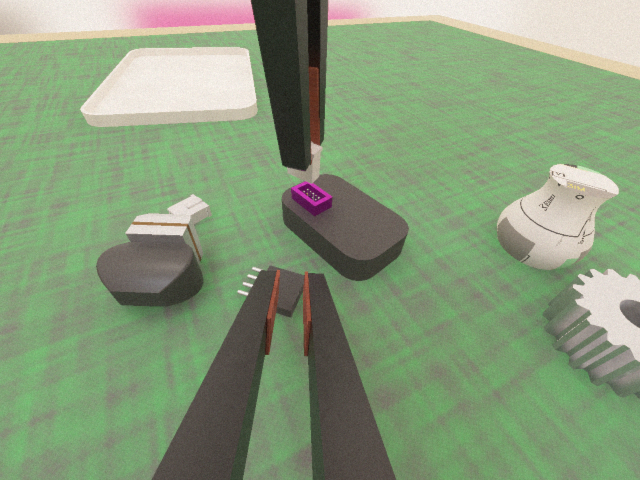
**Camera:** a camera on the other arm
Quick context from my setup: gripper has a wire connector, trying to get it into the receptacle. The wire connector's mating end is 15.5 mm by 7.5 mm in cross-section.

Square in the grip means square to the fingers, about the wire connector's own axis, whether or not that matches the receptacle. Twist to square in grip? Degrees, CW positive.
-12°

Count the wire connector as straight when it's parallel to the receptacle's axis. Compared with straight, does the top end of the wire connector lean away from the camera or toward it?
toward

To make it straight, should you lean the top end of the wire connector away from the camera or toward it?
away

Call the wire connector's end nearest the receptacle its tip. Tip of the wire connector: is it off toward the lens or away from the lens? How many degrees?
Away from the lens, 5°

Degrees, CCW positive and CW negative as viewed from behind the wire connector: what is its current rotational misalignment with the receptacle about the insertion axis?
18°

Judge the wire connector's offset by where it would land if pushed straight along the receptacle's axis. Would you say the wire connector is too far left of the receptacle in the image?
Yes

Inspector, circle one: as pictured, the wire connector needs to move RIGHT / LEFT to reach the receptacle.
Right

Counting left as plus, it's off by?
4.7 mm
